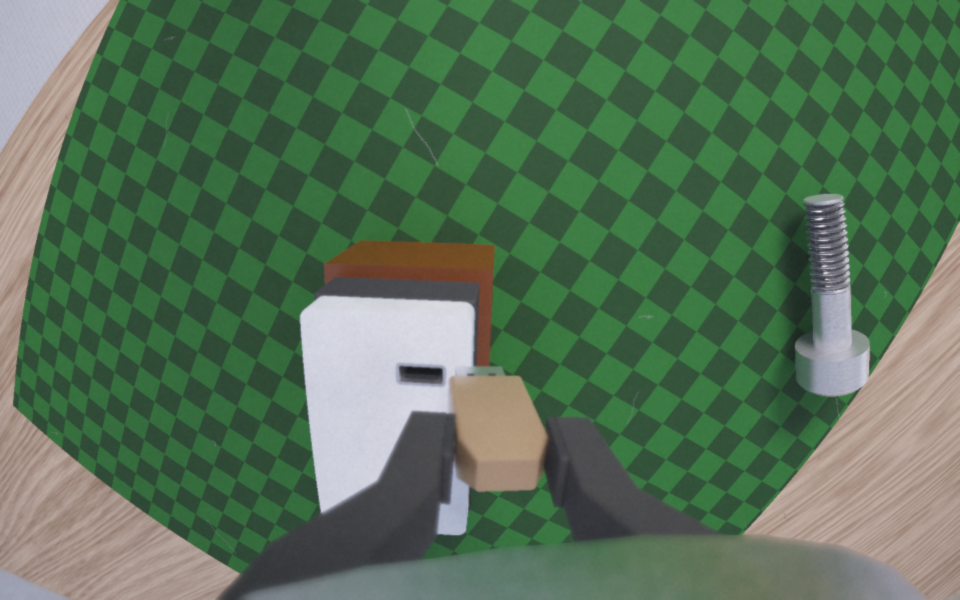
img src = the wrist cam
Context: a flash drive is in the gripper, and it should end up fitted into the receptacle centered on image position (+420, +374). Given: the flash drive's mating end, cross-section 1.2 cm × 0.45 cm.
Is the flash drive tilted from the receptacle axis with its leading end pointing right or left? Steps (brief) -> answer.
Leading end at (478, 374)
30 mm back along its center line: (495, 433)
If it were straight, that would be at (472, 432)
The difference has a component of 22.4 px right
At about 4.89 px/mm, that's 22.4 / 4.89 = 4.6 mm
Its tail end leans asin(4.6 / 30) = 9° that way, so its leading end points left
Answer: left
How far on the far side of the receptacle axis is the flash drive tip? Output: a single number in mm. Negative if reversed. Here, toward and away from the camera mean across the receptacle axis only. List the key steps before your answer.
Leading end at (478, 374), receptacle at (420, 374)
Gap along the axis ≈ 11.9 mm
Pushed straight in, it lands at (479, 356)
Its miss has a component of 31.2 px closer to the camera
Scale that way ≈ 3.28 px/mm
Offset = 31.2 / 3.28 = 9.5 mm
Answer: -9.5
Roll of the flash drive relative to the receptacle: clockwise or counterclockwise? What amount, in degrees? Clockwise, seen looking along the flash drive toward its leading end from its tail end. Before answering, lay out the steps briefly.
Across its leading end, its midline runs from (454, 373) to (501, 374)
Matched to the receptacle, that would run from (454, 374) to (501, 373)
So it's rolled about 2° clockwise
Answer: clockwise, 2 degrees
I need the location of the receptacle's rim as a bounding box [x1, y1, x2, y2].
[398, 365, 443, 384]
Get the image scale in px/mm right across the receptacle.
3.5
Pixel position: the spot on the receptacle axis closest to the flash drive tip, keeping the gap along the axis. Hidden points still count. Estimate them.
(414, 392)
